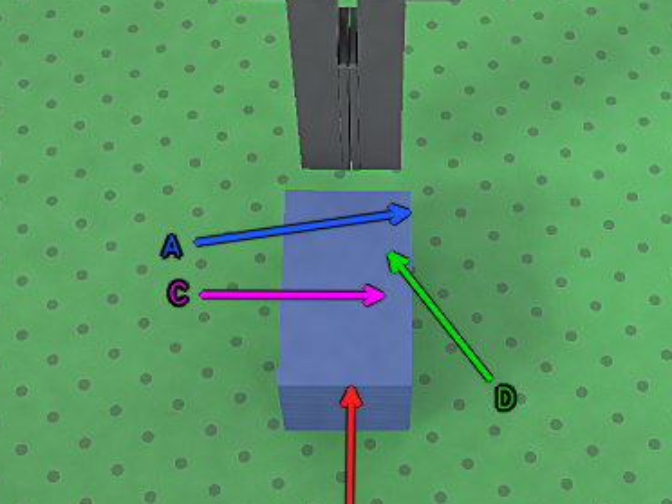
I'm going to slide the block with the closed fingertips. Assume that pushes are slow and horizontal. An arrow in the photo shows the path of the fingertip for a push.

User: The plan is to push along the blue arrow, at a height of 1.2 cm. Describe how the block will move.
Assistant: It slides, and turns clockwise by about 55° (seen from above).
